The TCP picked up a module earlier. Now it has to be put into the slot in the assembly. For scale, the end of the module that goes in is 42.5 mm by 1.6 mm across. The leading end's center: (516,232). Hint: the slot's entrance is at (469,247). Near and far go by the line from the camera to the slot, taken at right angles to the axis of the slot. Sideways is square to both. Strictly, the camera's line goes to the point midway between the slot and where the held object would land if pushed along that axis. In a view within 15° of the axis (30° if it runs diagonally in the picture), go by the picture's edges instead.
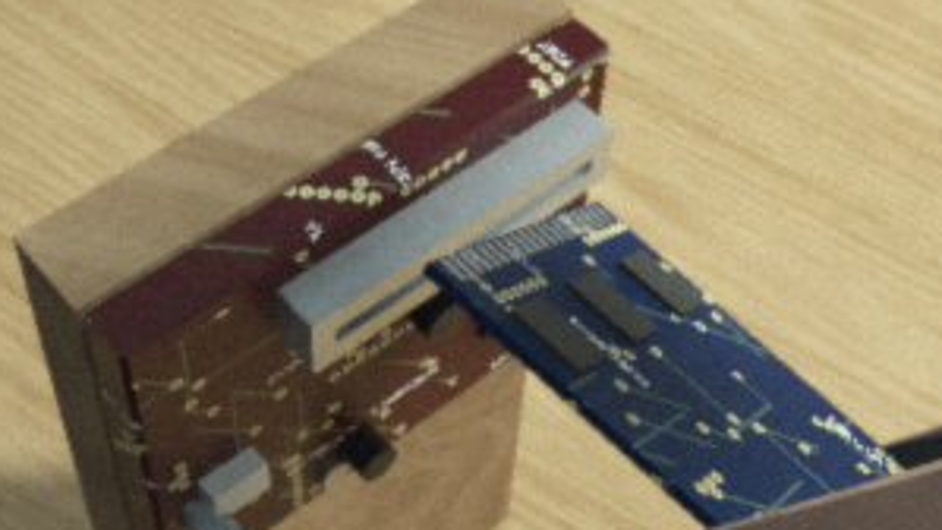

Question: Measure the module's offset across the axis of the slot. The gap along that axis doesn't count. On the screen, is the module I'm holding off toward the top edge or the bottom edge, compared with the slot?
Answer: top
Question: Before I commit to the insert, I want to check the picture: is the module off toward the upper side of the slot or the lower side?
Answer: It's off toward the upper side in the picture.
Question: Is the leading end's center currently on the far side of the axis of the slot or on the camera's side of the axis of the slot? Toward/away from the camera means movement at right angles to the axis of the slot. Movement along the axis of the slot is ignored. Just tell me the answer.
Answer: Camera's side
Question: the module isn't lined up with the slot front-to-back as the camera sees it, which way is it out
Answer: forward, toward the camera
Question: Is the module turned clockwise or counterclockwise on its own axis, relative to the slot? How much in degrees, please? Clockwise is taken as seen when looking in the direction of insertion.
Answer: Clockwise, 33 degrees
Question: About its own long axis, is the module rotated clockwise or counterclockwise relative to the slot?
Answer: Clockwise
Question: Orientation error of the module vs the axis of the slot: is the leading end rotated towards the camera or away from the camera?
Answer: Towards
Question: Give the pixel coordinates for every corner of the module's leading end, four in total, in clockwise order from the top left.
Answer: (428,260), (595,200), (589,209), (421,270)
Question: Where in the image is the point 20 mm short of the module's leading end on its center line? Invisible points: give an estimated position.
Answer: (639,341)
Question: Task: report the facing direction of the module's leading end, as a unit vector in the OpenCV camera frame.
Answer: [-0.72, -0.62, 0.29]
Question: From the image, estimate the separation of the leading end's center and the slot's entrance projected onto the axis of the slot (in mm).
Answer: 7.5 mm
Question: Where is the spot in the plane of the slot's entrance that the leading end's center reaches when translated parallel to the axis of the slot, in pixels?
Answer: (474,195)
